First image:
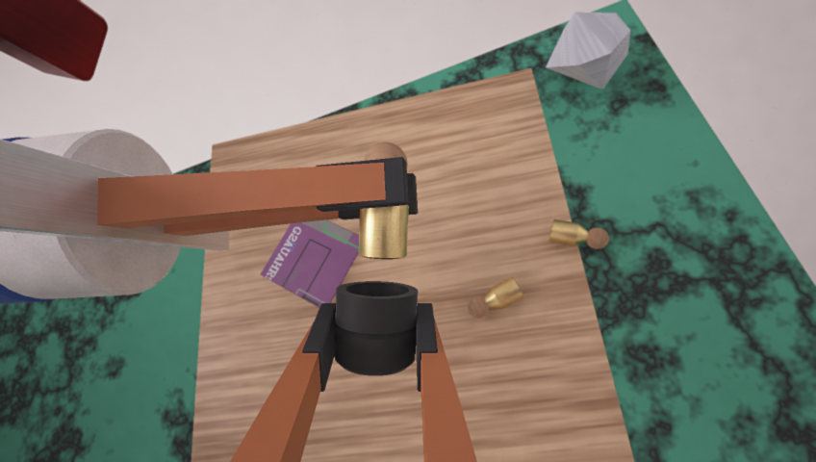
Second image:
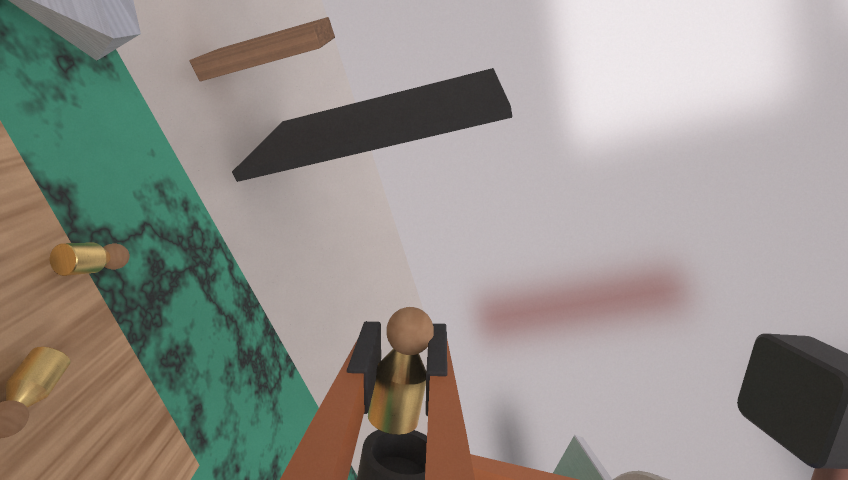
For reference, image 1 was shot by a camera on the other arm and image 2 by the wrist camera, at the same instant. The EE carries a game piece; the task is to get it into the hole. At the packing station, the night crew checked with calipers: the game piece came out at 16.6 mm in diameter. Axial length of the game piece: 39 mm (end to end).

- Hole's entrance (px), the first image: (377, 289)
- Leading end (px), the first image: (382, 255)
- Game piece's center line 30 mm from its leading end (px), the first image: (385, 167)
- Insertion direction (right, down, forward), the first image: [-0.04, 1.00, 0.08]
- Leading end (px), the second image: (392, 419)
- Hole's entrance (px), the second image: (403, 451)
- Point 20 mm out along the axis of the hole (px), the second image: (414, 396)
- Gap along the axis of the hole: 10.5 mm
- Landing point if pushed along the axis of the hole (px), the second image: (387, 448)
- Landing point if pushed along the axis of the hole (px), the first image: (381, 285)
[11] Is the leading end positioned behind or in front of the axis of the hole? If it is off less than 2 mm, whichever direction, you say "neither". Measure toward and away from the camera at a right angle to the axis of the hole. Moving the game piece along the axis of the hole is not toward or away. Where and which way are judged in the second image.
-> neither
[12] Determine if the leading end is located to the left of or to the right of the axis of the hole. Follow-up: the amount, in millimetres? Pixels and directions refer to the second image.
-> Left, 5.5 mm
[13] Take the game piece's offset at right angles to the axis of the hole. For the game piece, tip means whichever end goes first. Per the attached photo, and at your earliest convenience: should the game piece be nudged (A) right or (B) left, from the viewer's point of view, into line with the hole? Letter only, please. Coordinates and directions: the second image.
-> A
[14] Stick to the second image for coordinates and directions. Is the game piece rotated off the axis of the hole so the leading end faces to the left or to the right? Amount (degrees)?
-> 0°
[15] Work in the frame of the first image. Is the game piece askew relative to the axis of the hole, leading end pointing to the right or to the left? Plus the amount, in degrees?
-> 0°
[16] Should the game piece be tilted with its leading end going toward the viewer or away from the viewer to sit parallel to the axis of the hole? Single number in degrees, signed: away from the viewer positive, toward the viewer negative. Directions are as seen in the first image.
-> 0
